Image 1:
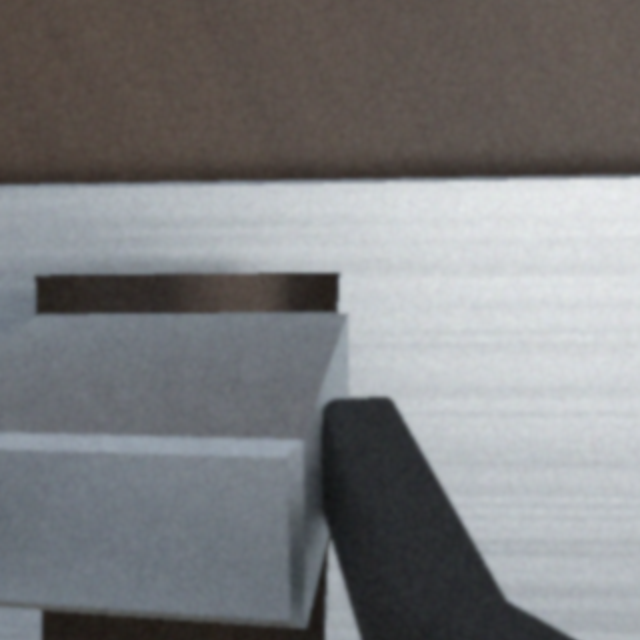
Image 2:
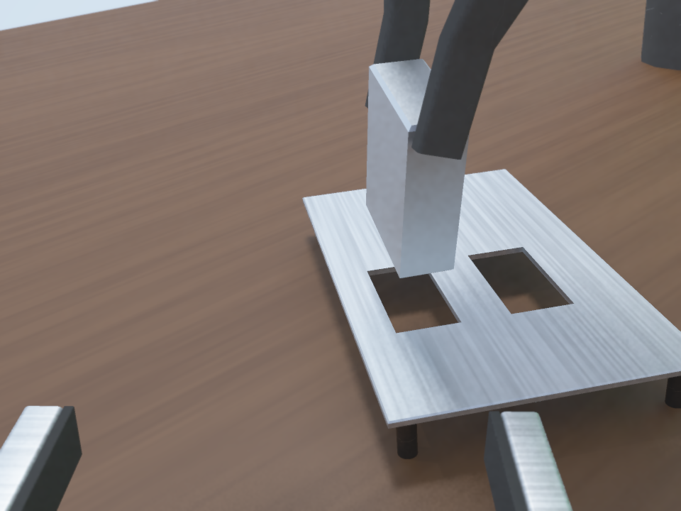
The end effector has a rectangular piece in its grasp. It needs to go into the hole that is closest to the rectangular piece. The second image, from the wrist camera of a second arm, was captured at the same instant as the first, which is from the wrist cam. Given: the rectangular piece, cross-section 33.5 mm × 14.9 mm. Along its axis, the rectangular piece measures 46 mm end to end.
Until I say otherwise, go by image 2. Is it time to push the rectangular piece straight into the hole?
No. Tilt the rectangular piece's back end 5° to the left and 12° away from the viewer, pivoting on its leading end. Turn it 3° clockwise, as seen from its back end. Then guide it straight in.
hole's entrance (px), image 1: (184, 346)
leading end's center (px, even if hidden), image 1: (191, 378)
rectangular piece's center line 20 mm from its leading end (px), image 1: (152, 432)
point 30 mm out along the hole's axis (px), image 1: (196, 409)
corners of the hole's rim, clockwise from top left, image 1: (34, 274), (340, 271), (334, 418), (37, 417)
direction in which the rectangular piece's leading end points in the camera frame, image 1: [0.32, -0.27, 0.91]
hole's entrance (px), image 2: (411, 295)
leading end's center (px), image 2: (407, 238)
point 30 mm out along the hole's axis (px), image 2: (407, 199)
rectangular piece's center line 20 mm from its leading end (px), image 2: (411, 178)
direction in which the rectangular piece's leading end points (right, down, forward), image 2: [0.00, 0.77, 0.64]
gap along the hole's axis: 18.3 mm
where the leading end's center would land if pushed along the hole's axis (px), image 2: (409, 295)
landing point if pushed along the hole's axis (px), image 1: (185, 343)
